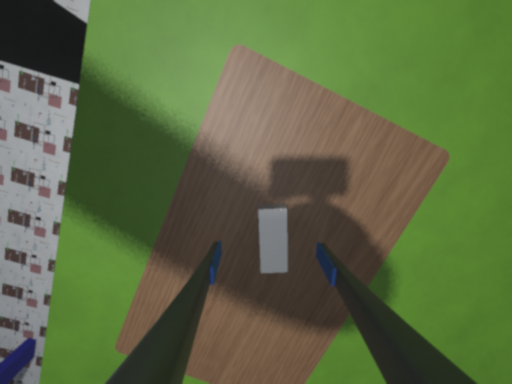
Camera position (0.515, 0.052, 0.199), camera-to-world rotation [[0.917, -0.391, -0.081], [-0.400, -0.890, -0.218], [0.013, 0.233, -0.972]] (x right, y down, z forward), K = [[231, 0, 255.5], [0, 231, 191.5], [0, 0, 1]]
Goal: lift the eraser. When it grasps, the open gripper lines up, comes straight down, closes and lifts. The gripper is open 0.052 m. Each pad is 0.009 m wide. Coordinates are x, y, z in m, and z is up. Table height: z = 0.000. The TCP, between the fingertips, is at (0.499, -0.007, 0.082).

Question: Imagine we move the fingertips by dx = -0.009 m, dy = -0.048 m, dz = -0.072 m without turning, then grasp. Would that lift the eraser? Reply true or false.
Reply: true

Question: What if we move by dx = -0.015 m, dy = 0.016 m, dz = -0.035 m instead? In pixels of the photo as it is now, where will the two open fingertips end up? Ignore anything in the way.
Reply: (199, 212) and (274, 213)

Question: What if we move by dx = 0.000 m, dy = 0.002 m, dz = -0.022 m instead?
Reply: (225, 229) and (305, 230)
